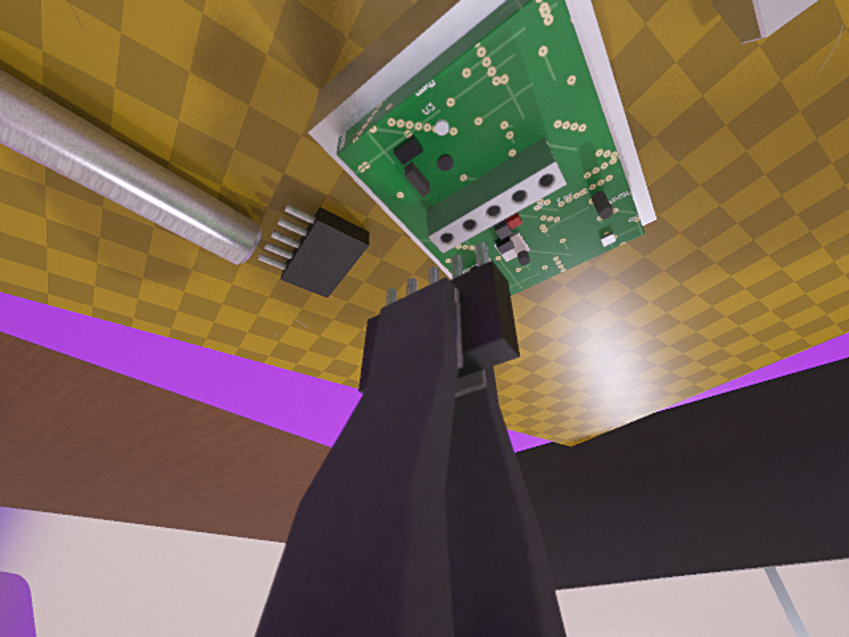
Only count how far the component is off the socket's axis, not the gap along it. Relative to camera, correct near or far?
Near
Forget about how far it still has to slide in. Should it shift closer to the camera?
Yes
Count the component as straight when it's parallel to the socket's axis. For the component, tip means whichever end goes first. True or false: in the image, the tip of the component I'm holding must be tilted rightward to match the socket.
False
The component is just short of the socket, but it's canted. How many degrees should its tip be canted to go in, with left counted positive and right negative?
+3°
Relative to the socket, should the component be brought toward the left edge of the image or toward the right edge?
It should be brought toward the right edge.
